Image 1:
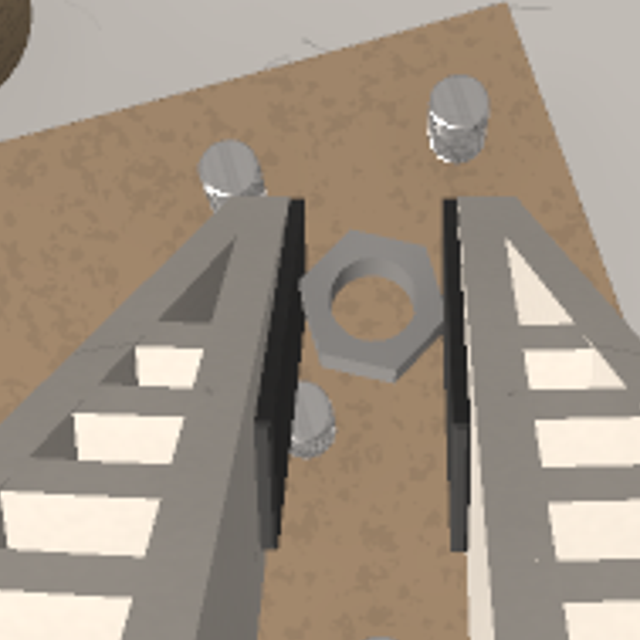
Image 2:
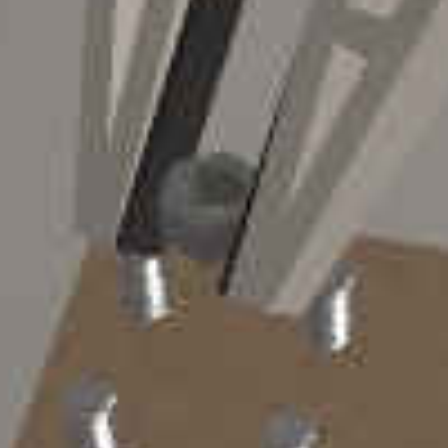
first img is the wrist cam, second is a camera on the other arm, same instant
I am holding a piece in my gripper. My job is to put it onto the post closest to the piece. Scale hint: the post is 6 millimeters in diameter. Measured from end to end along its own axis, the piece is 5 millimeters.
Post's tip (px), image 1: (299, 410)
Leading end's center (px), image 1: (372, 315)
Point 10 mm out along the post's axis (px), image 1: (292, 389)
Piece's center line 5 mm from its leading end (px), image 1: (373, 299)
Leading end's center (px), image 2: (216, 229)
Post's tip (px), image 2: (289, 429)
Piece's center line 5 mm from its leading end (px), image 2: (213, 189)
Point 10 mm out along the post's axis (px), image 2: (289, 367)
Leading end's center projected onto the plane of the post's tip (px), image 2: (223, 418)
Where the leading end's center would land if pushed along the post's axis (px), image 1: (378, 387)
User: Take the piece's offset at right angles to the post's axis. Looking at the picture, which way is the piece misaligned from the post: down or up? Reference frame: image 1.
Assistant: Up
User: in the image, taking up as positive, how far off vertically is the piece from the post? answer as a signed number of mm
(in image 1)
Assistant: +2.2 mm
